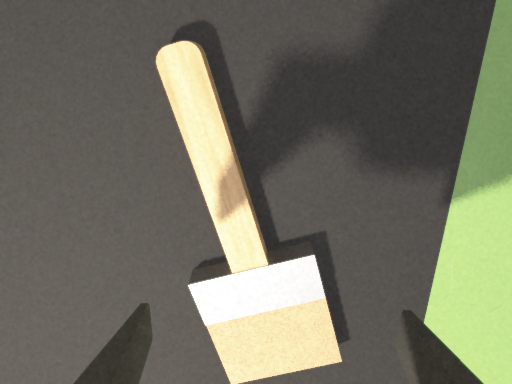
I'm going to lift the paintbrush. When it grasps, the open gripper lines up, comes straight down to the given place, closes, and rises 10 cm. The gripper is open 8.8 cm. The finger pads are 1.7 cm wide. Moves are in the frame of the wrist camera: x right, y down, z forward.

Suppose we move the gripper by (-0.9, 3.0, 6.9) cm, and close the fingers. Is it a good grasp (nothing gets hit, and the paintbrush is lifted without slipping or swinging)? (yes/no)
no

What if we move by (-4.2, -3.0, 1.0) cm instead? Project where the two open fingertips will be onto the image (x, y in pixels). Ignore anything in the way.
(48, 232) and (278, 238)

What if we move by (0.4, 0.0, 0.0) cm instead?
(163, 321) and (410, 327)

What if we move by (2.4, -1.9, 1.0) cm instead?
(220, 263) and (449, 269)

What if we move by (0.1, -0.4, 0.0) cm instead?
(154, 310) and (401, 317)

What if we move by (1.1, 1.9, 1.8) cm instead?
(192, 351) and (409, 357)

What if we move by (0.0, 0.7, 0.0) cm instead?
(151, 341) and (398, 347)

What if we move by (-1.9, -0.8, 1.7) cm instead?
(116, 285) and (334, 291)

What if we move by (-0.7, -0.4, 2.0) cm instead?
(148, 294) and (362, 300)
